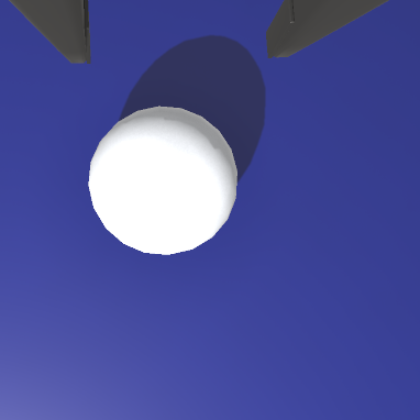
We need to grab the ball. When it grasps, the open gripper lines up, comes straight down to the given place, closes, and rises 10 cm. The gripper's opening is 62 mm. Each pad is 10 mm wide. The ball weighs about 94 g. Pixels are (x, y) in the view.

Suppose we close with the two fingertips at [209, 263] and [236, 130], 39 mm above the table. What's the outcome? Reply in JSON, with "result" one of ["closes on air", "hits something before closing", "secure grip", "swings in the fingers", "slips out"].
{"result": "slips out"}
